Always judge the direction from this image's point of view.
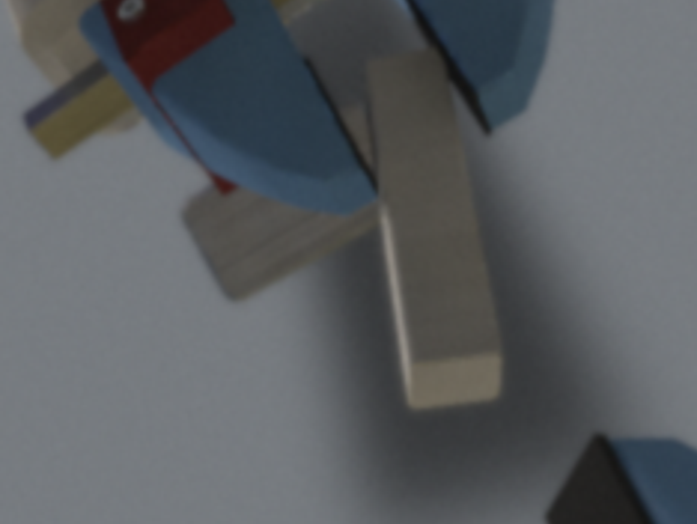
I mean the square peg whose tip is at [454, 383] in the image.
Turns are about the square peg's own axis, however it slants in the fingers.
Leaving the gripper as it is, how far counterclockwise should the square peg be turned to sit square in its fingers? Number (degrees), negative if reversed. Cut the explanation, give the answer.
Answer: +17
